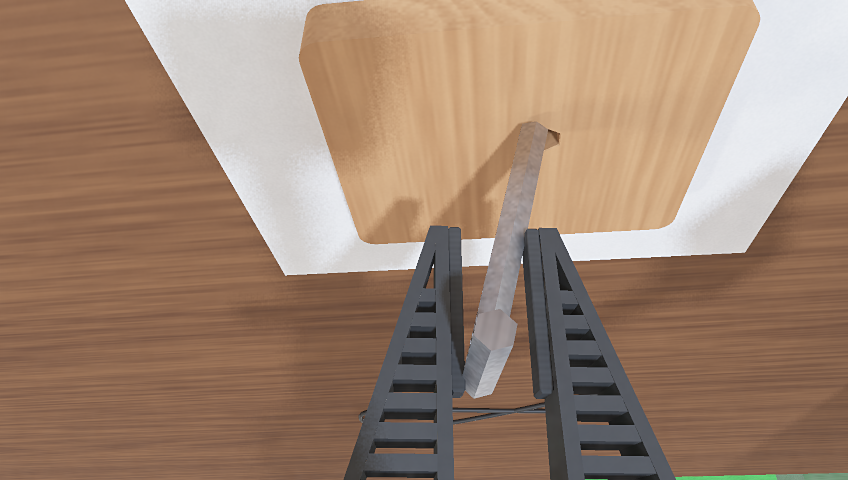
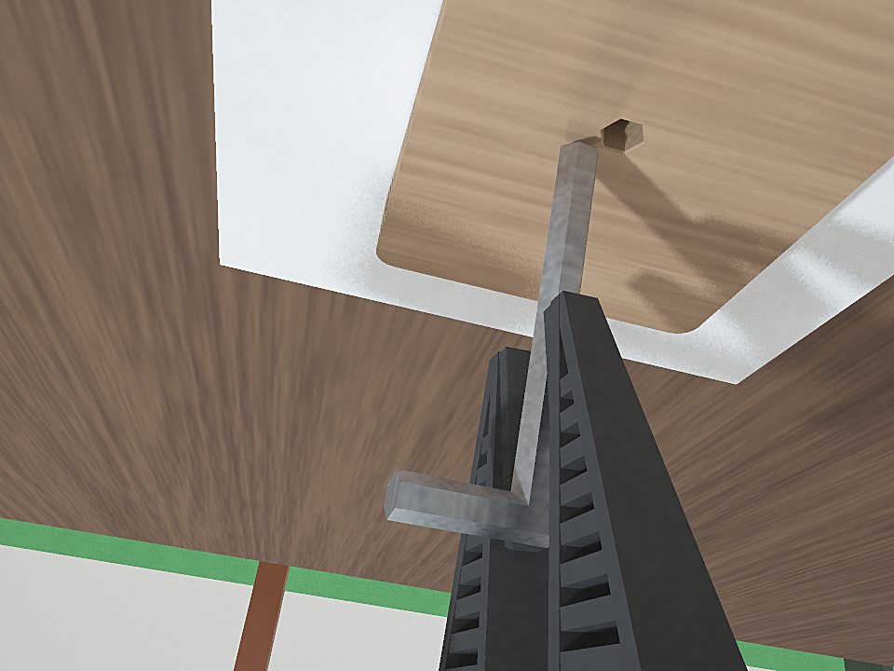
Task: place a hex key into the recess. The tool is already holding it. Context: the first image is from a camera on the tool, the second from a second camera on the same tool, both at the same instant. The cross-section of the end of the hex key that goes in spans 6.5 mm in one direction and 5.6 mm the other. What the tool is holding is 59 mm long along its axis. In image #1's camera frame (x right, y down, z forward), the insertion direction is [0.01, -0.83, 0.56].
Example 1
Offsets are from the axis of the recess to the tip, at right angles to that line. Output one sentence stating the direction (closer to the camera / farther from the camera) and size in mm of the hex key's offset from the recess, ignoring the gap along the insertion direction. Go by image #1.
The hex key is 6.1 mm closer to the camera.

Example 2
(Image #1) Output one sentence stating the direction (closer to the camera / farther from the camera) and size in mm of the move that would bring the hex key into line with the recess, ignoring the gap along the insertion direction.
Move it 6.1 mm farther from the camera.

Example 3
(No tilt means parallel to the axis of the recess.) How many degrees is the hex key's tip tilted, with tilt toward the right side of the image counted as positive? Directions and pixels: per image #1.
15°

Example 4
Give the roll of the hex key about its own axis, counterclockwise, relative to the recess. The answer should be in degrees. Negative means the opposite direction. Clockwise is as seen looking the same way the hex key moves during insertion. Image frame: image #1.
-8
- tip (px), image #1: x=533, y=130
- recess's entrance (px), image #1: x=545, y=140
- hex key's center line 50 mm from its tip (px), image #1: x=487, y=341
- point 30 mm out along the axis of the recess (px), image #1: x=563, y=252
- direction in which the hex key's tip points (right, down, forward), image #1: [0.26, -0.82, 0.51]
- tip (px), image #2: x=579, y=150
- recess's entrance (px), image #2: x=622, y=136
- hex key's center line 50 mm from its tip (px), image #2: x=535, y=474
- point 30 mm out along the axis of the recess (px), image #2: x=621, y=301
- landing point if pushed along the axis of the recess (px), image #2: x=580, y=140
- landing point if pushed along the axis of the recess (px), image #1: x=533, y=123

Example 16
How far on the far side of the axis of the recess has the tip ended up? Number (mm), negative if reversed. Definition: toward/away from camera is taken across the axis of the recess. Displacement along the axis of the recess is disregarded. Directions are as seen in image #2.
0.7

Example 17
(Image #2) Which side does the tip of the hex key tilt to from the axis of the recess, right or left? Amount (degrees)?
right, 5°

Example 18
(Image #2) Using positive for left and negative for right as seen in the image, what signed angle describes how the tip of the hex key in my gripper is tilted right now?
-5°

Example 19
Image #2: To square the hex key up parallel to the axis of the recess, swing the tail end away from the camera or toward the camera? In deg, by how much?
toward, 14°

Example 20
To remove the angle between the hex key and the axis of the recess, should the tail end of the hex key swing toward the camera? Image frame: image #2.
yes
